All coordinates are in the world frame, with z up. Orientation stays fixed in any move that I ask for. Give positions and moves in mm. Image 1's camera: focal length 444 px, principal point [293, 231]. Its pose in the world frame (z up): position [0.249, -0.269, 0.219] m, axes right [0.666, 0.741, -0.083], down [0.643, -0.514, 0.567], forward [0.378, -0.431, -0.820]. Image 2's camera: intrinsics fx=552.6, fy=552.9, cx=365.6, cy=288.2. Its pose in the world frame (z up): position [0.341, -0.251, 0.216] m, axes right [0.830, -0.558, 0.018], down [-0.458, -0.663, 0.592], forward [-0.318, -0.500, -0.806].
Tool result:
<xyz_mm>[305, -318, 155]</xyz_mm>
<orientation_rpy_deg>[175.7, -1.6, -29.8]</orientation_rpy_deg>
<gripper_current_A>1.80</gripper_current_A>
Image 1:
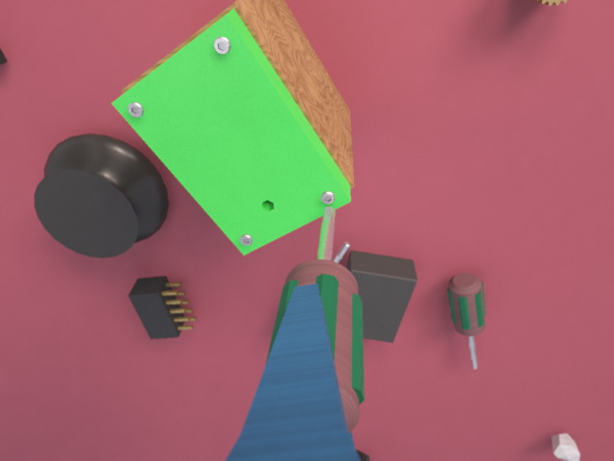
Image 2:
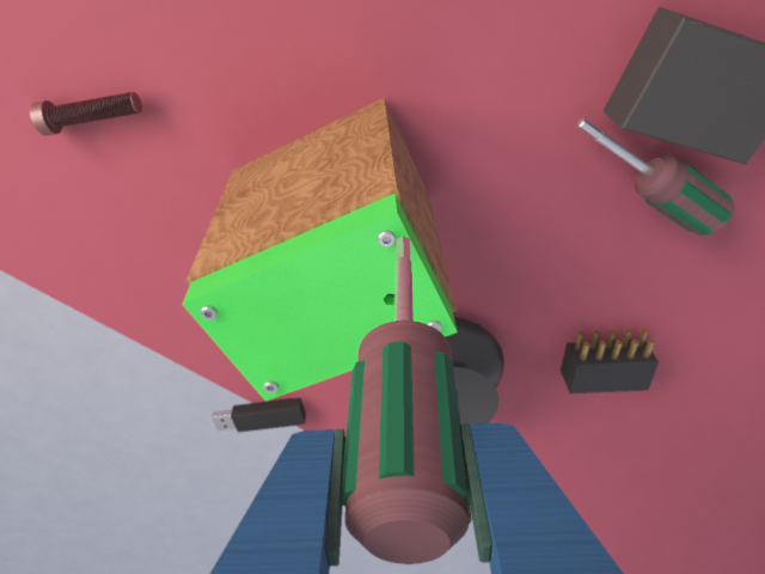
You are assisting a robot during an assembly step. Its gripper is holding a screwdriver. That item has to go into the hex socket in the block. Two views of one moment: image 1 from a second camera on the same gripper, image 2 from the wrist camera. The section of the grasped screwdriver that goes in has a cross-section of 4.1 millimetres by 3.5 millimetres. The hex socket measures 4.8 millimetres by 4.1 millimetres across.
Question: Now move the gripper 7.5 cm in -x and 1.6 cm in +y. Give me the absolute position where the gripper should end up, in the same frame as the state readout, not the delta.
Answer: [230, -302, 155]
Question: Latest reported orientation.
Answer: [175.7, -1.6, -29.8]
